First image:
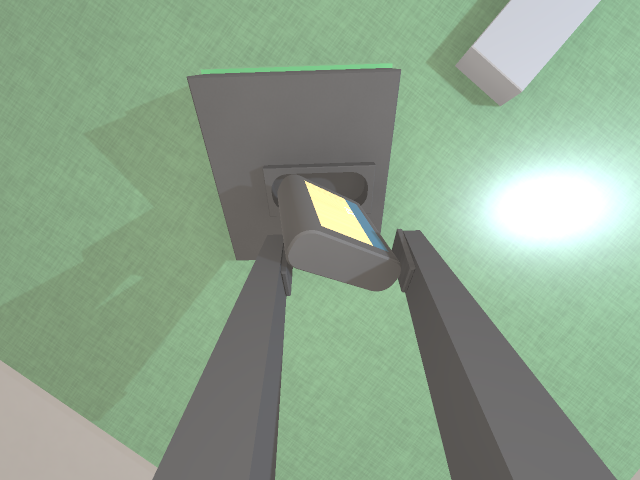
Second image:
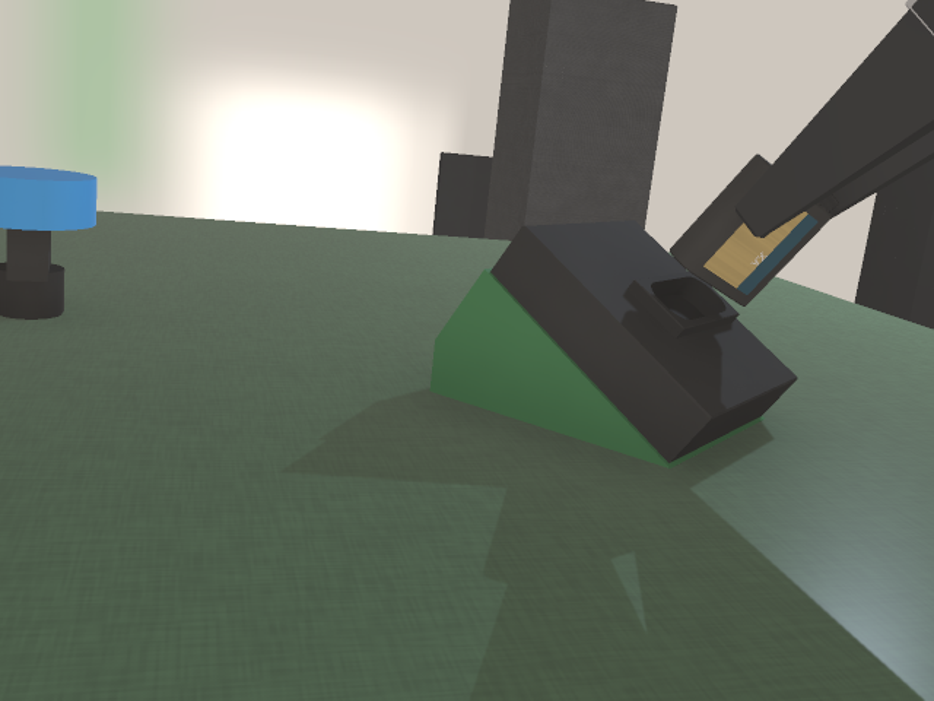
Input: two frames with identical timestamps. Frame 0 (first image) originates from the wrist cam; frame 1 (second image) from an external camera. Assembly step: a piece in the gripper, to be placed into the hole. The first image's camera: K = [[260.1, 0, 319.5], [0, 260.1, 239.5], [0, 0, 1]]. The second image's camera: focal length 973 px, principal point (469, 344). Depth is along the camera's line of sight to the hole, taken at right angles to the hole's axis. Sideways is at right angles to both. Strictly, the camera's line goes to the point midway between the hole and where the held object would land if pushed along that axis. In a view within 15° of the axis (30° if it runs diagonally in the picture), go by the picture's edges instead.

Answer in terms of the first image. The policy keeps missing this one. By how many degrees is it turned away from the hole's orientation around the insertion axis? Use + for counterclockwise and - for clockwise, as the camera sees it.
-31°
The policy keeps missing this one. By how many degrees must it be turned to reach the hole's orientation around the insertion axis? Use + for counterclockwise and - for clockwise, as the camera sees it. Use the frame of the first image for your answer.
31°
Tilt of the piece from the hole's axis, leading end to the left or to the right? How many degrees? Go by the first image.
10° left
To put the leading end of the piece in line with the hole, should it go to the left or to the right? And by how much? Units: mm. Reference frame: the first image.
0.6 mm left
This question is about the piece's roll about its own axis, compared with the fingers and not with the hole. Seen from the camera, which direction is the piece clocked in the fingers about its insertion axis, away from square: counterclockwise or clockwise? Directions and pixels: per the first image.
clockwise
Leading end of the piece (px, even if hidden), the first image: (321, 202)
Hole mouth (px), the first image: (319, 192)
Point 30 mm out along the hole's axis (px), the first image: (320, 222)
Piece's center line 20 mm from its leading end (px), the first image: (330, 223)
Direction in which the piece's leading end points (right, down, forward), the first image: [-0.19, -0.56, 0.81]
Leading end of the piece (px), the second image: (707, 279)
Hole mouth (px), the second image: (689, 297)
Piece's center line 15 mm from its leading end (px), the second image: (733, 251)
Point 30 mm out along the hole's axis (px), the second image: (737, 241)
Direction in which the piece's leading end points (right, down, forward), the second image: [-0.61, 0.71, 0.35]
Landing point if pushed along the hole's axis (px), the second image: (691, 298)
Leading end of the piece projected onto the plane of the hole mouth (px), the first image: (321, 193)
